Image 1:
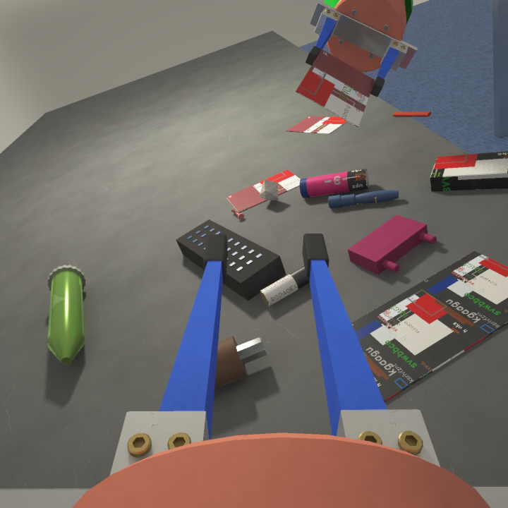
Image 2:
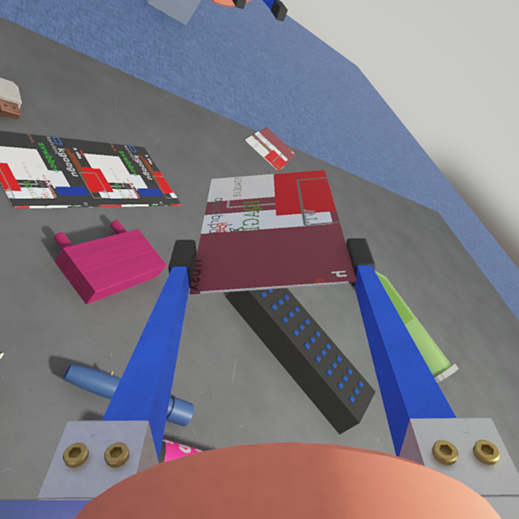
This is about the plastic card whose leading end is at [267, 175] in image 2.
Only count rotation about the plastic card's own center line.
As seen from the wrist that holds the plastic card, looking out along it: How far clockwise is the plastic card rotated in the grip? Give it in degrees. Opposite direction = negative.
-4.4
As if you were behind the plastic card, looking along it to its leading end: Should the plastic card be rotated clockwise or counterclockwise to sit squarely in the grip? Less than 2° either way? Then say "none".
clockwise
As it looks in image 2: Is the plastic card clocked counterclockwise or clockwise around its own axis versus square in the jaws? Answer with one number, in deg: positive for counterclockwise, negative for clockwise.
4.4
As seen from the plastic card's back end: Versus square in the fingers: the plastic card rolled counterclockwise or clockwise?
counterclockwise
